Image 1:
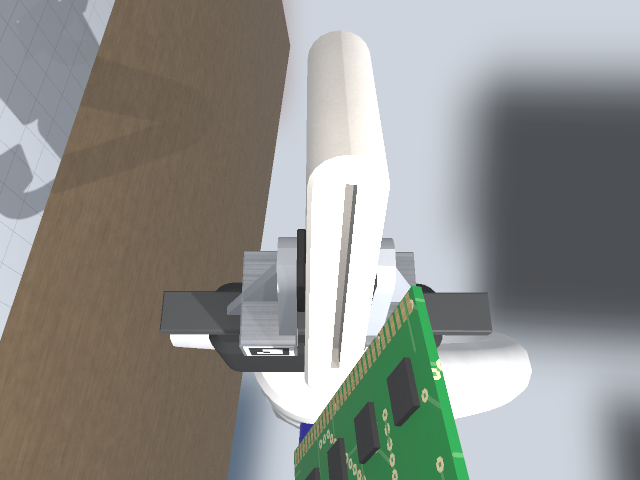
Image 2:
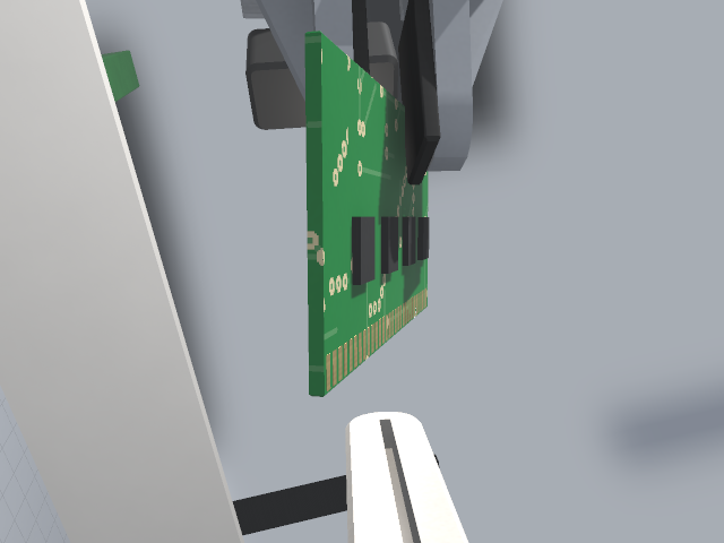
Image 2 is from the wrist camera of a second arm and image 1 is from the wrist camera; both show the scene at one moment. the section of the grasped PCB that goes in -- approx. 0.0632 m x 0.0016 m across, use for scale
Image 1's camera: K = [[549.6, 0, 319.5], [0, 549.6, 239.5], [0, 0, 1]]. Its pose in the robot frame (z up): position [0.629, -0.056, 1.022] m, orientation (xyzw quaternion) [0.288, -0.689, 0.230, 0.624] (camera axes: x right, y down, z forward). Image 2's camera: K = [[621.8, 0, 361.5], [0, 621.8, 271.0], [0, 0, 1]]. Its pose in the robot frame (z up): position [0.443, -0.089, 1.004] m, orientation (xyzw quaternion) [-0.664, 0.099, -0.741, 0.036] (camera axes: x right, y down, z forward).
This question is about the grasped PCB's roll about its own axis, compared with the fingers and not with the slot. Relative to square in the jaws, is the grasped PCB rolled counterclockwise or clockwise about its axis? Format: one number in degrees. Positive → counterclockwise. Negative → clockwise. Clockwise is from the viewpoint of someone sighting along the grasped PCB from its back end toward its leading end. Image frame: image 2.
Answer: -20.3
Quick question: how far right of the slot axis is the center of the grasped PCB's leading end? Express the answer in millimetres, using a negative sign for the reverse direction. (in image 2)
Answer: -0.5
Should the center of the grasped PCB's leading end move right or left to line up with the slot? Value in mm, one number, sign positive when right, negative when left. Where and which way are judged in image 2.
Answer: 0.5
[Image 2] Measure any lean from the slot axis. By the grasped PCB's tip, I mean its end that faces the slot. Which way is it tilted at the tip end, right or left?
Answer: left
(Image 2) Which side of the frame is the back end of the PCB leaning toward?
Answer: Right
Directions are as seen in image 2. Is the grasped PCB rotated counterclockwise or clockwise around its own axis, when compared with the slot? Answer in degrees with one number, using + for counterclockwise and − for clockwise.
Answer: -17.0
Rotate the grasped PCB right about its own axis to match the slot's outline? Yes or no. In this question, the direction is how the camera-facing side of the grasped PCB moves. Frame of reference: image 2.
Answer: Yes
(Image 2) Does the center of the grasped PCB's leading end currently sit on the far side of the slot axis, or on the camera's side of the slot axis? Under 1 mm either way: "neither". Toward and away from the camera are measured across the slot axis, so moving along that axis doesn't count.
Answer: neither
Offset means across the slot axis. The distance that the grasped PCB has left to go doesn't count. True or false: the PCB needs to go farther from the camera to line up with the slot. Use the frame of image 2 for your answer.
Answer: False
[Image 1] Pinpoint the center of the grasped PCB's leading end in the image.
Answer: x=344, y=385
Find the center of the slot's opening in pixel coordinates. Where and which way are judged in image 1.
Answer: x=341, y=293
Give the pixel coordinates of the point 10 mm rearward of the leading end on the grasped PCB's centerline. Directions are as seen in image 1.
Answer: x=350, y=435
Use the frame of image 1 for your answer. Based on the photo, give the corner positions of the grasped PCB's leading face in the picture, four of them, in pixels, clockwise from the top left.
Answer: x=408, y=288, x=417, y=290, x=301, y=449, x=295, y=449
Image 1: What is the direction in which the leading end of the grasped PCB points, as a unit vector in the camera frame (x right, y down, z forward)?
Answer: [-0.07, -0.73, 0.68]
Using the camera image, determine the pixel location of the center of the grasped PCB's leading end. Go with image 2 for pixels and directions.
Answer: x=387, y=337
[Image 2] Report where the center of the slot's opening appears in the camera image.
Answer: x=400, y=488
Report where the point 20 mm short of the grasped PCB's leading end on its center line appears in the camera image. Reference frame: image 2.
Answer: x=387, y=199
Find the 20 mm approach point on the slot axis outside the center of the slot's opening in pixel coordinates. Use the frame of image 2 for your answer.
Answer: x=392, y=355
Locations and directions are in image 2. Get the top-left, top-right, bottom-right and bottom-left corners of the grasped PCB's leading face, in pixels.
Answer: x=312, y=393, x=418, y=307, x=426, y=308, x=328, y=394
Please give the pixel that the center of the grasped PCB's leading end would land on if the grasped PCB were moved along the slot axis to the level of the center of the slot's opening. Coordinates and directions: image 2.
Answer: x=396, y=486
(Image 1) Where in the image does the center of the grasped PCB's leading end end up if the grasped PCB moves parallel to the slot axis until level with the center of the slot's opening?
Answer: x=339, y=291
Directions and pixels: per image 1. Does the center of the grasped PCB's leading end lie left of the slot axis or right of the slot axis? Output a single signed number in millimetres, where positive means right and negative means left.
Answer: -0.4
